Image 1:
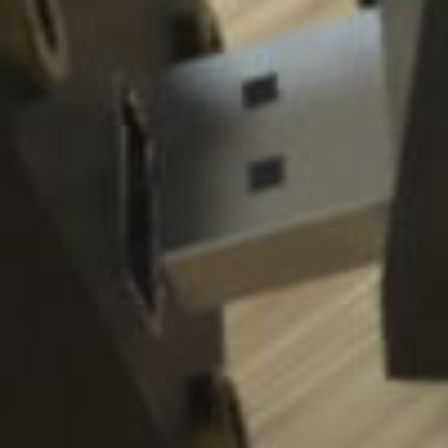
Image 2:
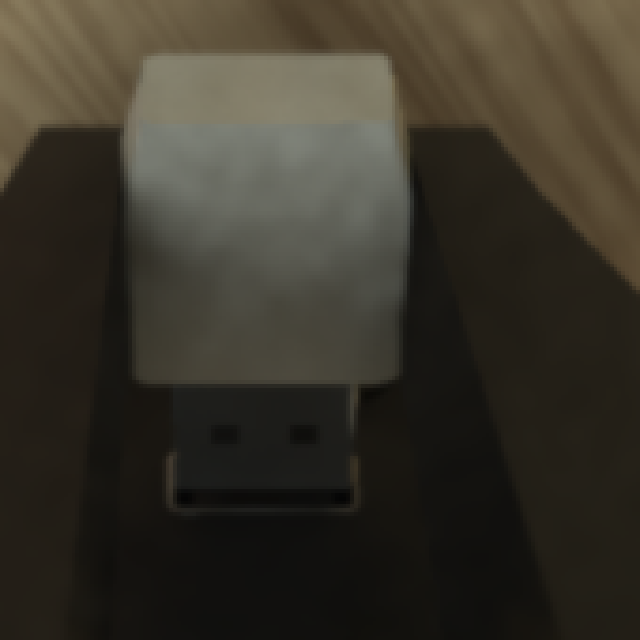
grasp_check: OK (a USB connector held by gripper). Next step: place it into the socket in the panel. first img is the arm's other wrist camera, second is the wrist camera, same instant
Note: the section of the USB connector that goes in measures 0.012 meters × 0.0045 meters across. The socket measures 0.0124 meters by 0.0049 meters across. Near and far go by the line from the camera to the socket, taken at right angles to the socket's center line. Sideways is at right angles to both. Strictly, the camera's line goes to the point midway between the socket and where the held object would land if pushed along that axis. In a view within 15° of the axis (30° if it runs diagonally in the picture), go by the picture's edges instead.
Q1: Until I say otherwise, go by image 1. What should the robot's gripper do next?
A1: It's lined up and straight, so guide it straight in.
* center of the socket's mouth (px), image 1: x=137, y=201
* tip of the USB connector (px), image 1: x=164, y=195
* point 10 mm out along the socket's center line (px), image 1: x=333, y=147
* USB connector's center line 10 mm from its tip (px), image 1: x=361, y=139
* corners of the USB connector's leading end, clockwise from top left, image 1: x=146, y=72, x=173, y=134, x=182, y=318, x=155, y=260
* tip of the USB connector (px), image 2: x=263, y=467
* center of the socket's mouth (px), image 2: x=262, y=481
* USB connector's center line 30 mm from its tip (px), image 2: x=266, y=135
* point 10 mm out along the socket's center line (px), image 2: x=264, y=380
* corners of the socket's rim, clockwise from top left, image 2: x=173, y=455, x=351, y=454, x=354, y=508, x=172, y=508
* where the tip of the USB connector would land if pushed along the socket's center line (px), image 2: x=262, y=480
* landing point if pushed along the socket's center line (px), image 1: x=138, y=202
